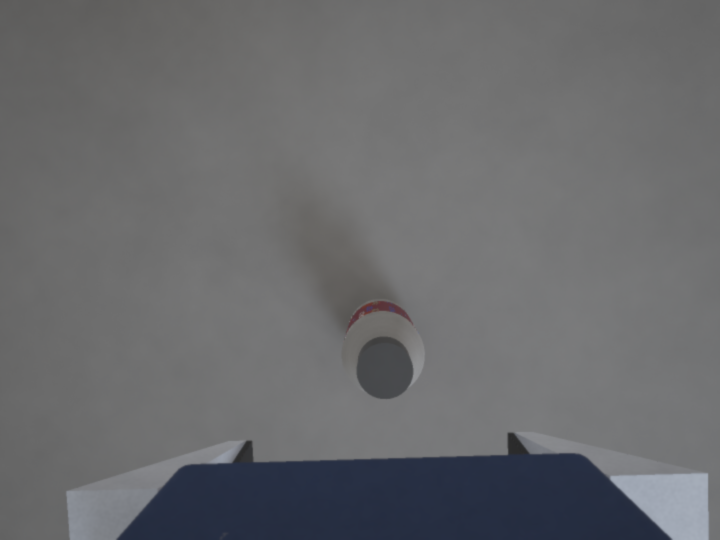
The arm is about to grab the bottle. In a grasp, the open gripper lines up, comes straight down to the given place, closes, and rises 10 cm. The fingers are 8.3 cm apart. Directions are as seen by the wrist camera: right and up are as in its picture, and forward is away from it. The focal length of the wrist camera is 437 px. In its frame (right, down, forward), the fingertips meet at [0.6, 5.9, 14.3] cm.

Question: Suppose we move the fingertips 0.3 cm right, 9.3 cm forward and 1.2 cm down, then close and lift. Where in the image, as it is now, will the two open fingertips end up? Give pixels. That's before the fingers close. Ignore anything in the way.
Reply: [300, 402] and [454, 397]

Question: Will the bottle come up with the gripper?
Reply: No.

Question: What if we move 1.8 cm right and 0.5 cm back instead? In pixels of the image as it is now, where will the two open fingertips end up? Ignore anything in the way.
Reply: [305, 459] and [569, 451]

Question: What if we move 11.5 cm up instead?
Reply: [253, 104] and [507, 91]

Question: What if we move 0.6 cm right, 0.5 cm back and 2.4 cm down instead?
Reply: [268, 532] and [531, 526]

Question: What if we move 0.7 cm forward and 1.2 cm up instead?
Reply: [258, 409] and [500, 401]
